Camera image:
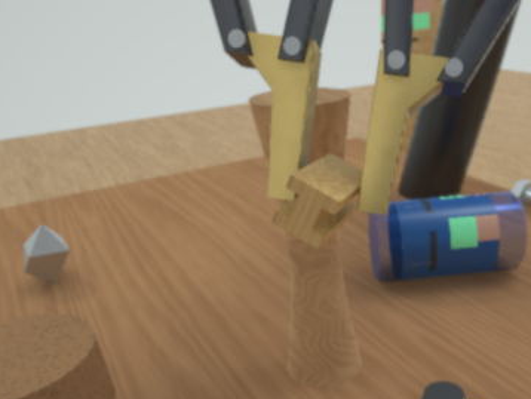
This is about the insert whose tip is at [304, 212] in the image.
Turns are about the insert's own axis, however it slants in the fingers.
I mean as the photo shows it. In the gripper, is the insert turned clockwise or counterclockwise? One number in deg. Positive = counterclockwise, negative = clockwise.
-19
